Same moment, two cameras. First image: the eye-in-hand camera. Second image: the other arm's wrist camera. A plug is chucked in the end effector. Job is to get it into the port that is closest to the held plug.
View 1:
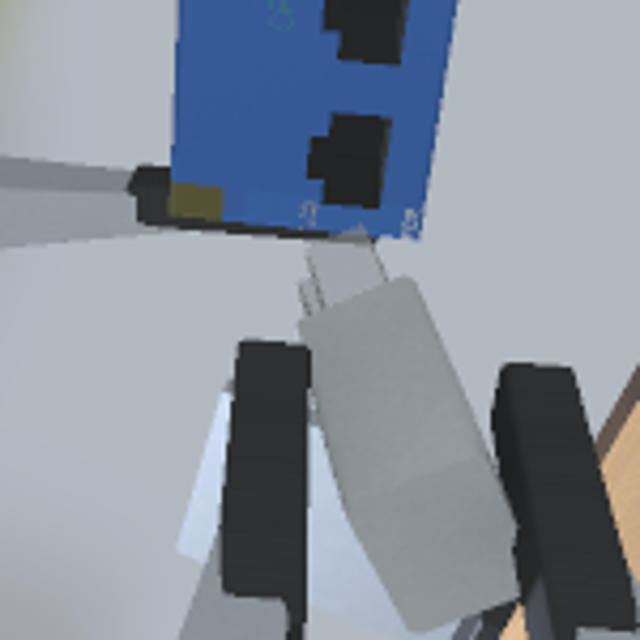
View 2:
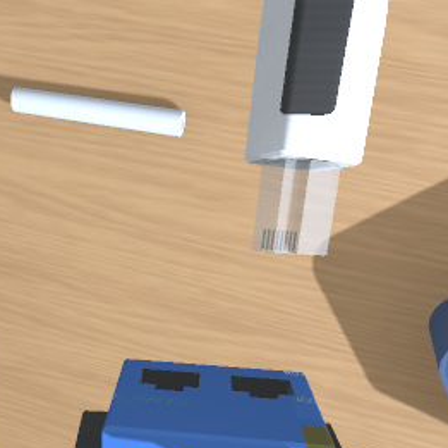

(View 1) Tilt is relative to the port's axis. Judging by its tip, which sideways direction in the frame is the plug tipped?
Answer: Left

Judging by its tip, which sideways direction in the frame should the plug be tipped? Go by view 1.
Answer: Right

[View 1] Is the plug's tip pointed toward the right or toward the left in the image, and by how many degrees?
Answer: Toward the left, 12°

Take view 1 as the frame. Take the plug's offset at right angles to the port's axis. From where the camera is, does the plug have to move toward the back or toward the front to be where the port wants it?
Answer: front

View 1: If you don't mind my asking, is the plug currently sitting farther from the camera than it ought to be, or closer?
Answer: farther

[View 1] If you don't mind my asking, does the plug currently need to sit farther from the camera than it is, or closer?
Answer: closer

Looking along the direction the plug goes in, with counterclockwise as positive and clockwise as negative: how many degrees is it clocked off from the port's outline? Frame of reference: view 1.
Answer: 28°

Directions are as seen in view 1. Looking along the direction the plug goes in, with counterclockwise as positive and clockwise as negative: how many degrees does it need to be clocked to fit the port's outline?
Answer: -28°
